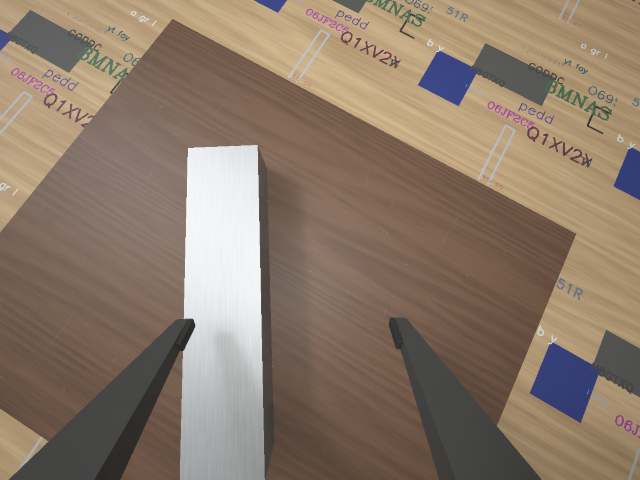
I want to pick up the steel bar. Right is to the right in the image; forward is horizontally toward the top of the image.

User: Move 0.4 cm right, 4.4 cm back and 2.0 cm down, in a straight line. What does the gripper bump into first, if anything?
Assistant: The steel bar

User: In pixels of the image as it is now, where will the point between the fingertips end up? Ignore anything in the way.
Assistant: [301, 403]

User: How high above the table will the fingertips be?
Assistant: 2.6 cm

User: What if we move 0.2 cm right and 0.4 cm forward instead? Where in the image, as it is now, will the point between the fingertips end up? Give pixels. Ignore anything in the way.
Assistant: [297, 311]

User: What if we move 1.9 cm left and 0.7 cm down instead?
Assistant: [256, 319]

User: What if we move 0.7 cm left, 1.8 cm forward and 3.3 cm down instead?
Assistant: [285, 283]
